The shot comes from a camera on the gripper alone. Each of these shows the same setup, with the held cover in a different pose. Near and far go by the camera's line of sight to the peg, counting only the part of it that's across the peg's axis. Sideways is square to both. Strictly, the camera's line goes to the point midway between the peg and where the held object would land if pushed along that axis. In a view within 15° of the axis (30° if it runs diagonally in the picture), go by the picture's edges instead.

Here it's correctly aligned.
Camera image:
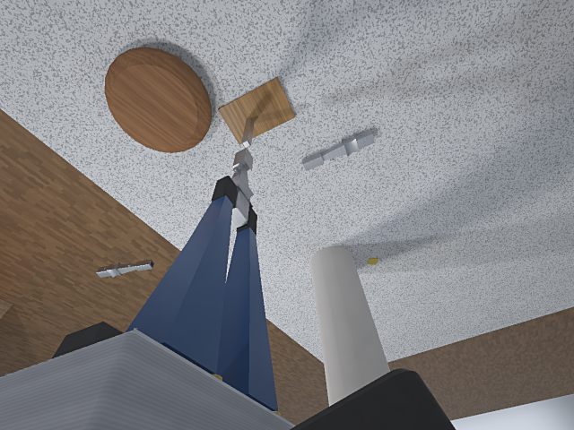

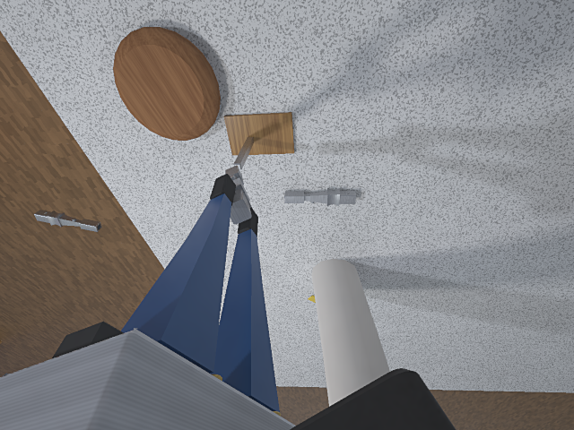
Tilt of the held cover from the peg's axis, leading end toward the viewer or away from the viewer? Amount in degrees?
Away, 20 degrees
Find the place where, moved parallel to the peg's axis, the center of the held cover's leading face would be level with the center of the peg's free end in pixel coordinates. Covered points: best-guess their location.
(237, 165)
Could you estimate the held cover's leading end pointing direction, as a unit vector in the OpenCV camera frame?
[-0.21, -0.41, 0.89]

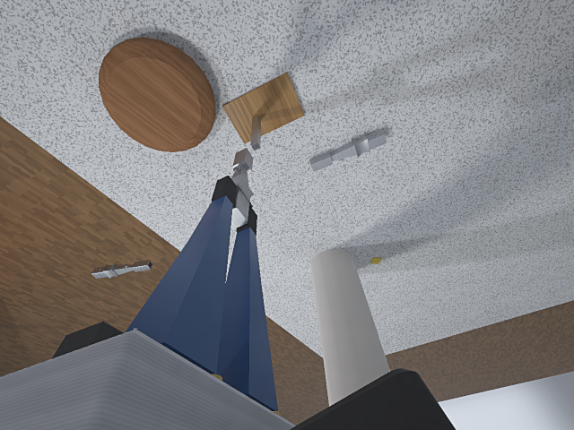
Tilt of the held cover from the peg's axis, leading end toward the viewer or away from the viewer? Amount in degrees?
Away, 2 degrees
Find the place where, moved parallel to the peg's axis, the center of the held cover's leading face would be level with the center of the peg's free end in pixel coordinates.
(244, 152)
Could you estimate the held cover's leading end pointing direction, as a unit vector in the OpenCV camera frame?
[-0.06, -0.61, 0.79]

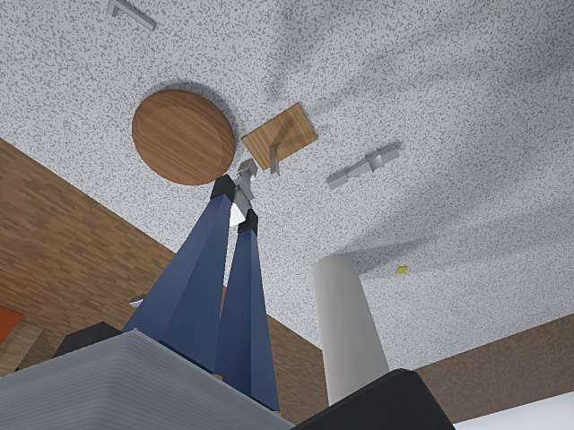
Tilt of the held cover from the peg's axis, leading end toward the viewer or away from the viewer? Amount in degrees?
Away, 7 degrees
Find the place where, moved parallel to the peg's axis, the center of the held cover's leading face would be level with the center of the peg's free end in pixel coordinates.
(249, 162)
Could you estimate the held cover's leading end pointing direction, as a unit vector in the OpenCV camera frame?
[0.00, -0.50, 0.87]

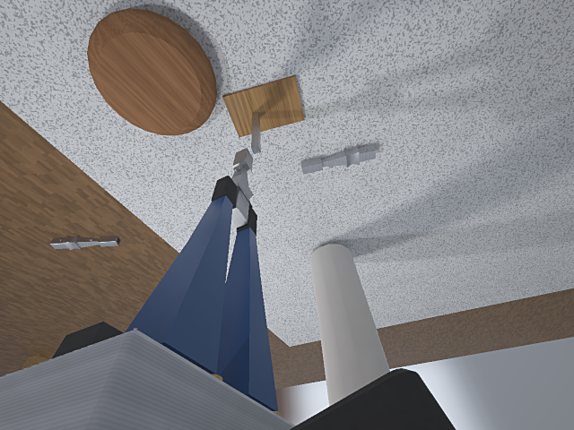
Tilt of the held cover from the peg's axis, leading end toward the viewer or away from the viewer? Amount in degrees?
Away, 9 degrees
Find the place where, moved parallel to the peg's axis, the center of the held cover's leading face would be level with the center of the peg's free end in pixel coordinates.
(244, 153)
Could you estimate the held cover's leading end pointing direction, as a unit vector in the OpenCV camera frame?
[-0.06, -0.61, 0.79]

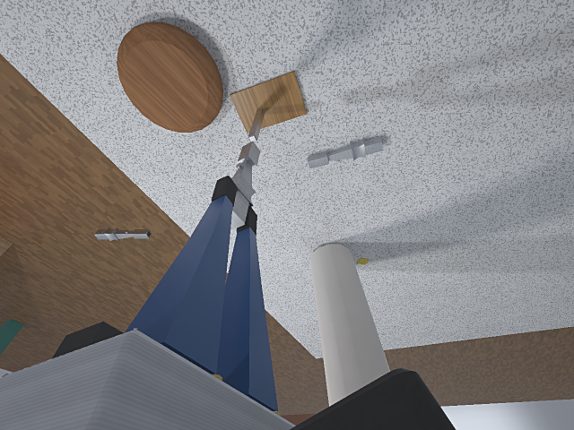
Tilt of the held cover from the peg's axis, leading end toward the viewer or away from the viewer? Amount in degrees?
0 degrees
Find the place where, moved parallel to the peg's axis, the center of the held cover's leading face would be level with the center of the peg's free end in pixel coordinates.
(255, 135)
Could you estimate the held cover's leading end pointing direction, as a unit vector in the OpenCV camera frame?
[0.04, -0.68, 0.73]

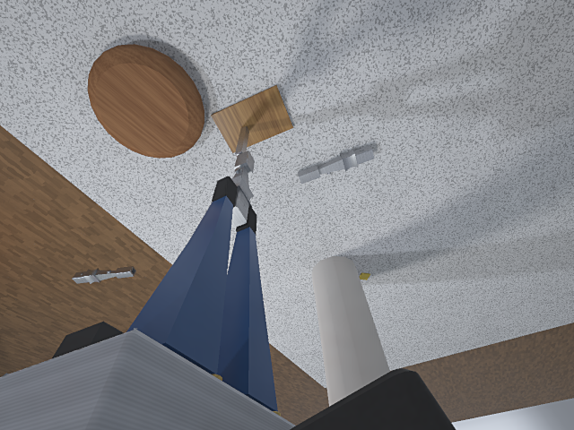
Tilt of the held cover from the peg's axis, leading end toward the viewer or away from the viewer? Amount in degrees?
Away, 2 degrees
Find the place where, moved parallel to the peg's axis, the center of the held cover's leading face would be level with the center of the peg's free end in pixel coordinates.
(246, 157)
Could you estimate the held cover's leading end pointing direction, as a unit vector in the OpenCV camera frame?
[-0.04, -0.58, 0.81]

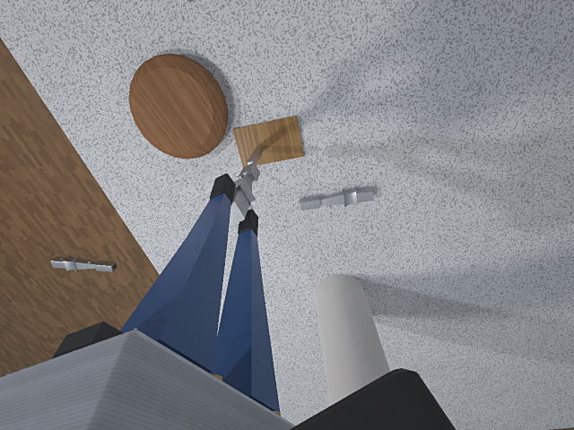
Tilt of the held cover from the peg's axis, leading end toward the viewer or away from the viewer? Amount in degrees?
Away, 1 degree
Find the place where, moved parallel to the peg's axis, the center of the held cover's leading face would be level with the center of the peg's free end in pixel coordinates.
(254, 166)
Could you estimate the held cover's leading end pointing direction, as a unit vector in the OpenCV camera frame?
[0.02, -0.45, 0.89]
